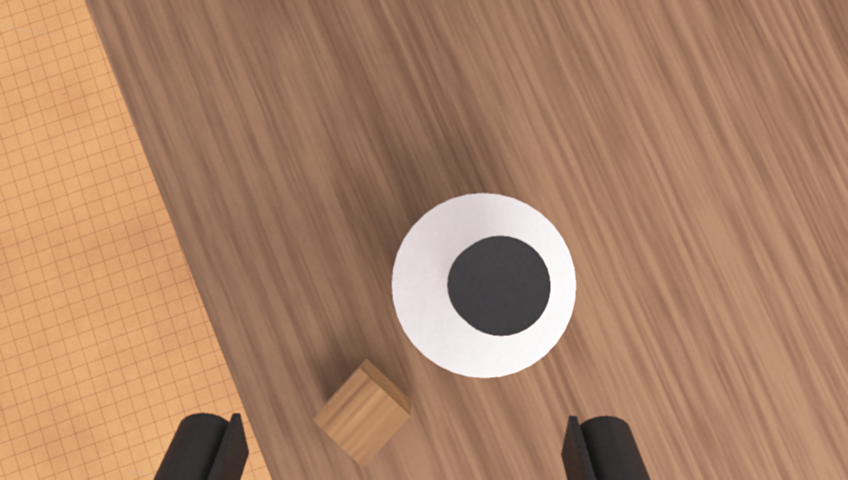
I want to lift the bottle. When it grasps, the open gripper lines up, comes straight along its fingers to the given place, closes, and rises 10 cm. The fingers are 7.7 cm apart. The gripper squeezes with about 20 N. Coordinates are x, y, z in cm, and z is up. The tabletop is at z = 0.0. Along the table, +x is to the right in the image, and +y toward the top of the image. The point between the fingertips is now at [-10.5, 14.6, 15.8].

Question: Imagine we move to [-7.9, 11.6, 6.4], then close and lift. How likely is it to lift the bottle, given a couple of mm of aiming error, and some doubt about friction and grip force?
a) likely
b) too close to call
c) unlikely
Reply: c

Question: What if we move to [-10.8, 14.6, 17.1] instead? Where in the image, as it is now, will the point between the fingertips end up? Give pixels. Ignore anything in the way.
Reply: [389, 451]

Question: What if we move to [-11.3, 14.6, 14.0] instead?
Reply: [379, 415]

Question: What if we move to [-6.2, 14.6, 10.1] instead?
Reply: [536, 388]

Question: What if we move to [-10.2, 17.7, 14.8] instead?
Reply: [420, 302]

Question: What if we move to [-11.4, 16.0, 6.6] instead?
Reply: [390, 337]

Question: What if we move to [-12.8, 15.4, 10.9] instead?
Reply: [340, 367]

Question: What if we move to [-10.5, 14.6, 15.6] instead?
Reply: [405, 431]
